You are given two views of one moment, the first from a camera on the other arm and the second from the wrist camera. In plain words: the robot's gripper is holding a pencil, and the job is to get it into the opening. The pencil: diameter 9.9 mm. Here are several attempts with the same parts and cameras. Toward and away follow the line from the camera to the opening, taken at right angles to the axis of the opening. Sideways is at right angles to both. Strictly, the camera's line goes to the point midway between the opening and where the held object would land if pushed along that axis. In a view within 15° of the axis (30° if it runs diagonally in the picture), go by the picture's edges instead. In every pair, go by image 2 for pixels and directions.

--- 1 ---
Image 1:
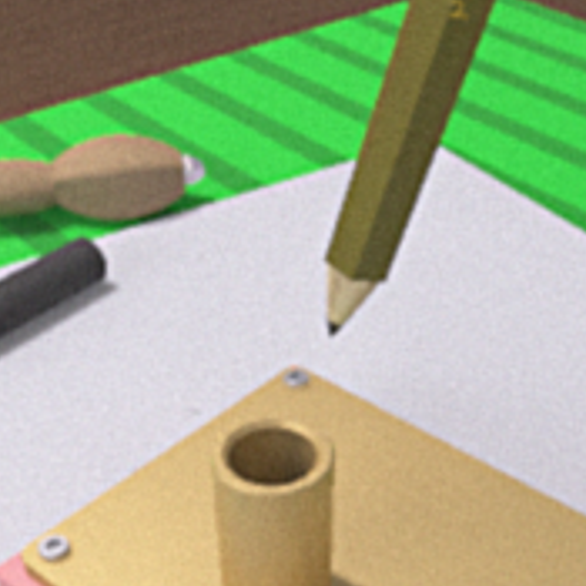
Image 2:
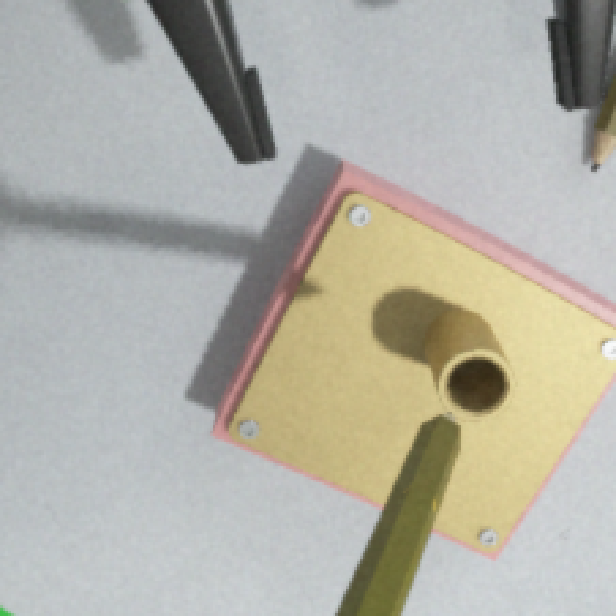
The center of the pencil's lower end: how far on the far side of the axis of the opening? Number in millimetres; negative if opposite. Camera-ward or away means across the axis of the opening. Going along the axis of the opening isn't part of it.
-7.1
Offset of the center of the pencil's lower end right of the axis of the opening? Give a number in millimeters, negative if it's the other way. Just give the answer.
-8.1
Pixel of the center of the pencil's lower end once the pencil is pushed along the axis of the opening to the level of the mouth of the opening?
(437, 372)

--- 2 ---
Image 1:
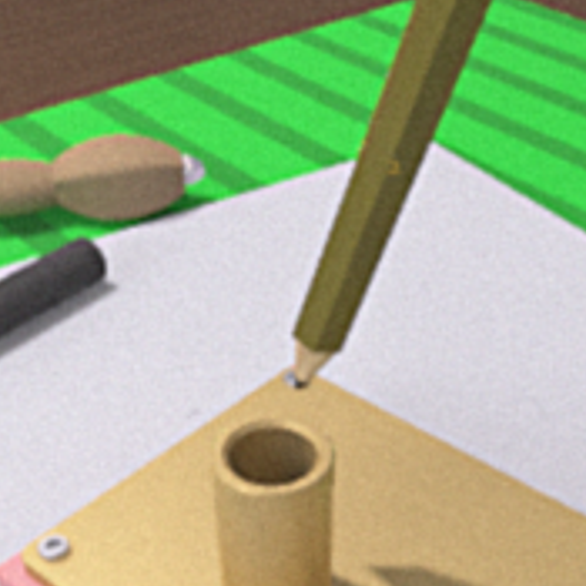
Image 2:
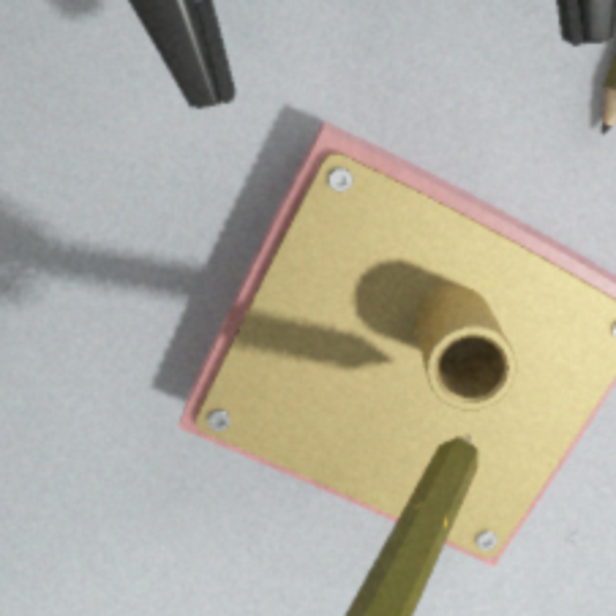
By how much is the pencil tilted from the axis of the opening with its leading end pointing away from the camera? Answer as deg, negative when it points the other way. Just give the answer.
8
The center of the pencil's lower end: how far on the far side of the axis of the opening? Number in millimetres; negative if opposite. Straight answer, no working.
14.8
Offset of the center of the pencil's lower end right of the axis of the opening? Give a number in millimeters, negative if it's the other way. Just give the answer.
-5.8
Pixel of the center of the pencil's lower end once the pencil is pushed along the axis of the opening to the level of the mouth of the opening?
(467, 435)
